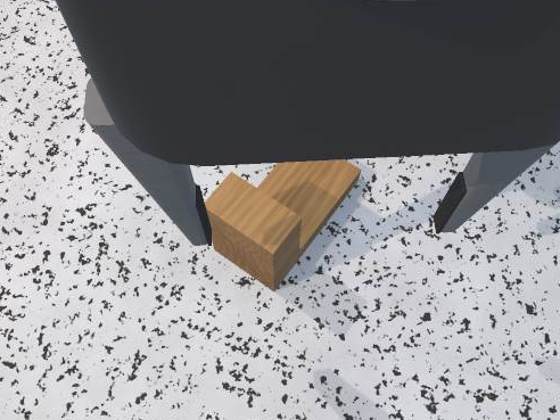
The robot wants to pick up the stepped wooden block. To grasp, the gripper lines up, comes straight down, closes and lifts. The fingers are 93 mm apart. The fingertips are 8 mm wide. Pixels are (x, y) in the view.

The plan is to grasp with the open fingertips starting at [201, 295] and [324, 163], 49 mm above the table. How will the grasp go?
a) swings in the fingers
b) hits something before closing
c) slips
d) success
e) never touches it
d
